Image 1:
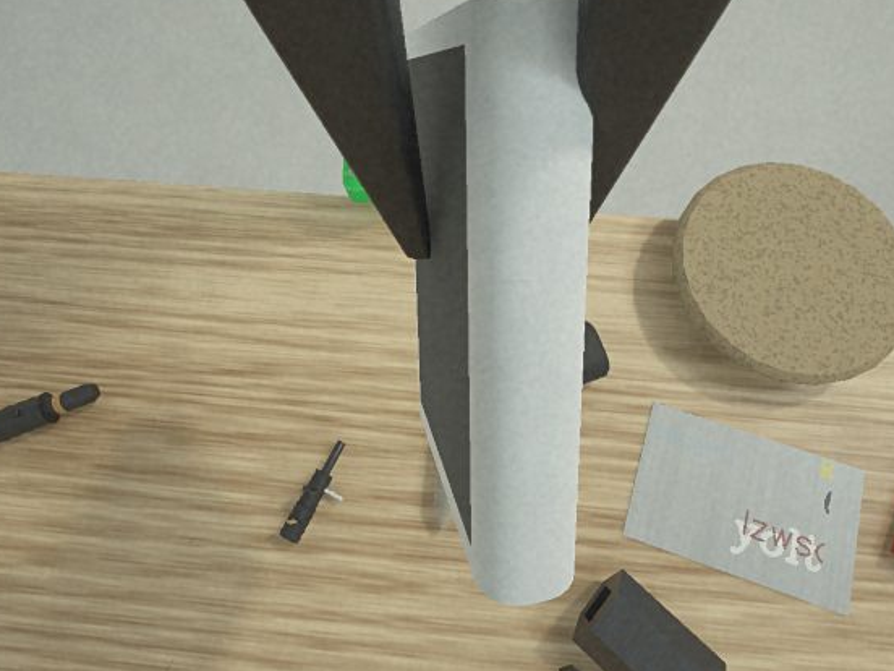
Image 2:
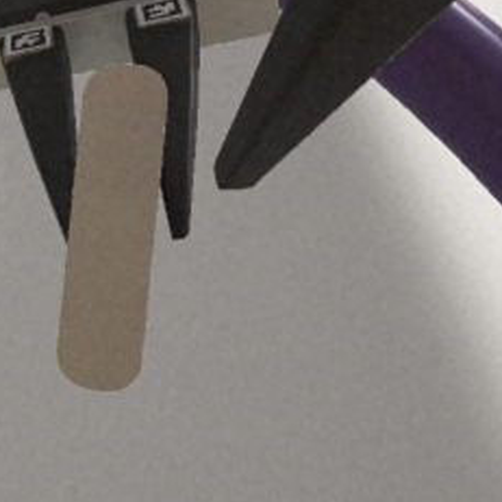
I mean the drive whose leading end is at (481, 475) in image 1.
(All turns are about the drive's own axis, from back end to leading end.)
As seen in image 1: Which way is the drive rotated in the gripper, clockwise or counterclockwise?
counterclockwise
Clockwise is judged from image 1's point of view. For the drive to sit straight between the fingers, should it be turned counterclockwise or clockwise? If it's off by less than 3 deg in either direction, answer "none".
clockwise
